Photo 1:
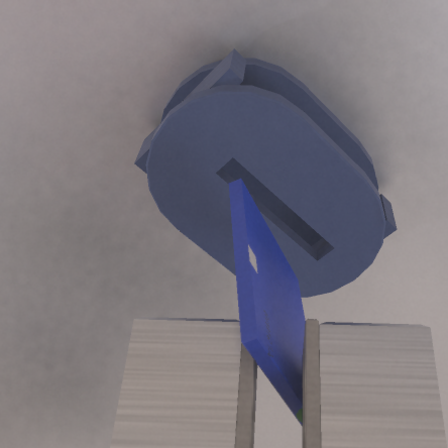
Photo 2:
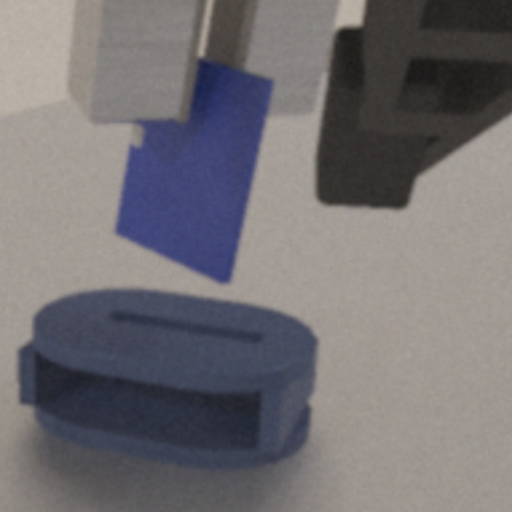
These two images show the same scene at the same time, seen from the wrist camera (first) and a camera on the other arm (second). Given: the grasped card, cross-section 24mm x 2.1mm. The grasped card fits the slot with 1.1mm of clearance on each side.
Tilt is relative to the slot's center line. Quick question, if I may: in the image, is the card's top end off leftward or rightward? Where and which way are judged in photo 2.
It is off 9° rightward.
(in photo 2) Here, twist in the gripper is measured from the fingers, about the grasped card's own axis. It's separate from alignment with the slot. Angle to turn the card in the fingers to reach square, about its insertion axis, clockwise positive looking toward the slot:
+23°
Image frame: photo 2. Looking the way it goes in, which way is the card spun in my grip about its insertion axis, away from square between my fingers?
Counterclockwise
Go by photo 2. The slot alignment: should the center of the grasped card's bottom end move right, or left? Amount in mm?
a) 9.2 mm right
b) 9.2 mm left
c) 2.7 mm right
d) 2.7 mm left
c
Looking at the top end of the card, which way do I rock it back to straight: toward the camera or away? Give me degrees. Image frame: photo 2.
Away from the camera, 2°
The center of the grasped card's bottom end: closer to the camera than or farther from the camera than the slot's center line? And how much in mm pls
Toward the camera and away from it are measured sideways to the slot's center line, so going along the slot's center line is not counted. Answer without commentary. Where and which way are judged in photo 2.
farther, 1.7 mm
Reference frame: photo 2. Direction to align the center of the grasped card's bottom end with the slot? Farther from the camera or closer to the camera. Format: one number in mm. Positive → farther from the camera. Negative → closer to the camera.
-1.7
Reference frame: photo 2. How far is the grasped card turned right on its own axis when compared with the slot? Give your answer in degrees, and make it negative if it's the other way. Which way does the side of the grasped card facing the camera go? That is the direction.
-22
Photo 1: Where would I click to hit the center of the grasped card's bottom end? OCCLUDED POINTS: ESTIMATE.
(265, 234)
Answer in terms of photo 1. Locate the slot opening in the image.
(277, 212)
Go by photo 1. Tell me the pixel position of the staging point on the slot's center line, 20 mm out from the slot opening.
(274, 281)
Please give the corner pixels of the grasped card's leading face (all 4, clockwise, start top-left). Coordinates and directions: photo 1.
(228, 182), (241, 177), (297, 278), (286, 282)
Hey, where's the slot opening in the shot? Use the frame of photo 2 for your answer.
(184, 326)
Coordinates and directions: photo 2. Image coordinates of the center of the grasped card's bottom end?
(170, 258)
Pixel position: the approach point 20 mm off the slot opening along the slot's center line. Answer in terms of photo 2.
(189, 206)
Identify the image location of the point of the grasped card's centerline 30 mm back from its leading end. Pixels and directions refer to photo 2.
(205, 73)
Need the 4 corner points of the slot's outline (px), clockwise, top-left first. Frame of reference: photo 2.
(105, 318), (116, 310), (266, 334), (259, 343)
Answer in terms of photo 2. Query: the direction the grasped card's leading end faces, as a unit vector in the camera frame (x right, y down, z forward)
[-0.19, 0.92, 0.33]
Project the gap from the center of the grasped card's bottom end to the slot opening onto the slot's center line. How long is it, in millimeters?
11.0 mm
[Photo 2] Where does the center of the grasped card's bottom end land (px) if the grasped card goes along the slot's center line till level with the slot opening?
(168, 322)
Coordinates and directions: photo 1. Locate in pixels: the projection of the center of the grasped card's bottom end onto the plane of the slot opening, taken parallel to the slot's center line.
(267, 199)
